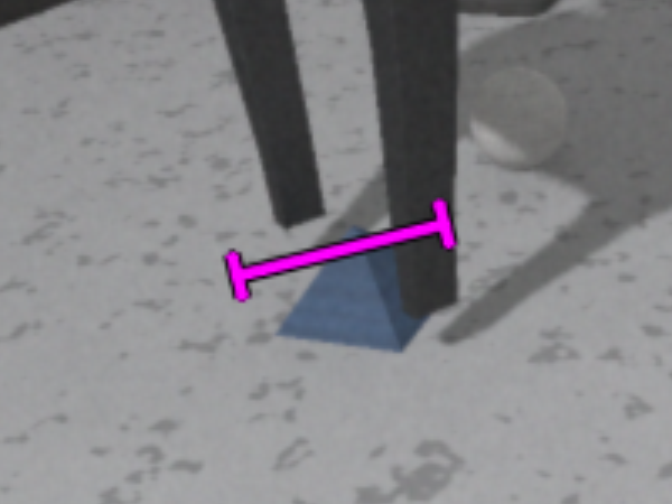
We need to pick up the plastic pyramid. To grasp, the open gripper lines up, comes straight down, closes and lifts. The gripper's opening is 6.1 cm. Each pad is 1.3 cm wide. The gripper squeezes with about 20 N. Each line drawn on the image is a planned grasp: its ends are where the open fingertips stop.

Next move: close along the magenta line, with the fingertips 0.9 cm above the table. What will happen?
It slips out of the fingers as they lift.
